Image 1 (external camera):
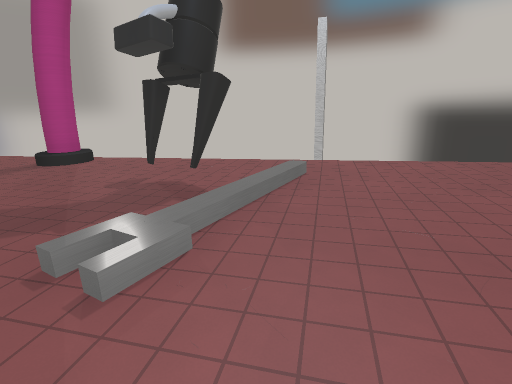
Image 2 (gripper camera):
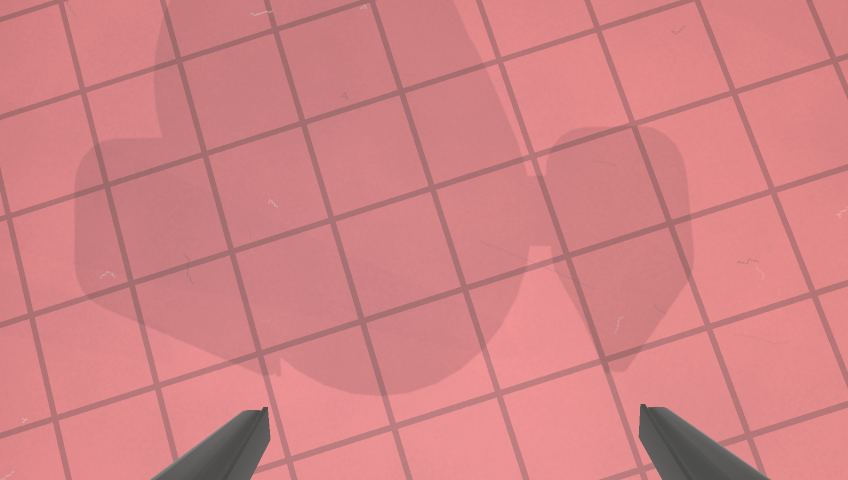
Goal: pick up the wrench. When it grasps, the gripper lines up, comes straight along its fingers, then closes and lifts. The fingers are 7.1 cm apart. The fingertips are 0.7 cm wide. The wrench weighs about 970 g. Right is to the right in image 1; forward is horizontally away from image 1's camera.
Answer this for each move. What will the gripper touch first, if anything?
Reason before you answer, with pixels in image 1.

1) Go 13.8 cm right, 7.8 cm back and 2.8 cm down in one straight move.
Path of the gripper's tip: (170, 165) to (287, 203)
Height above the table: 1.8 cm to -1.0 cm
After 7.3 cm, a finger hits the wrench at (252, 174).
Answer: The wrench
